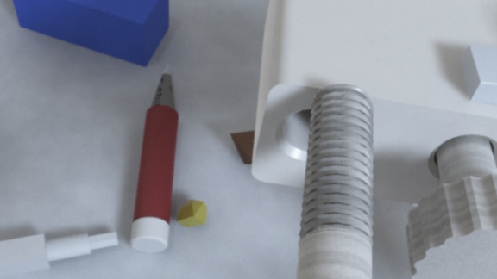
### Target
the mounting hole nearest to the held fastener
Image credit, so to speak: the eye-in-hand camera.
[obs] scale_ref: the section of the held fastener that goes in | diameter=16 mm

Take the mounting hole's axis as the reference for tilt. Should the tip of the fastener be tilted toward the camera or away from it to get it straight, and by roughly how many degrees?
Away from the camera, 3°

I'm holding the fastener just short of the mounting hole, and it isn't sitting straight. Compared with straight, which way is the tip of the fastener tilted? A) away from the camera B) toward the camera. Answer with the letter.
B

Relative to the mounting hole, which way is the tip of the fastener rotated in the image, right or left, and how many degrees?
Right, 4 degrees

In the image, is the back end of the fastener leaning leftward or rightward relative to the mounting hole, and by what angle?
Leftward, 4°

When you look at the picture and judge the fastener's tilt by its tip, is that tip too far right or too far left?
The tip is too far right.

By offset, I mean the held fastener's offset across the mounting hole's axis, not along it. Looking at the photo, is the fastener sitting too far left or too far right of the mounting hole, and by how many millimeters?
Too far right, 8.0 mm

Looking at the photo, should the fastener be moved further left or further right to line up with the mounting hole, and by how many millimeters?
Further left, 8.0 mm

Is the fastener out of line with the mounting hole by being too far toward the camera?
Yes

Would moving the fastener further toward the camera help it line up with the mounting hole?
No
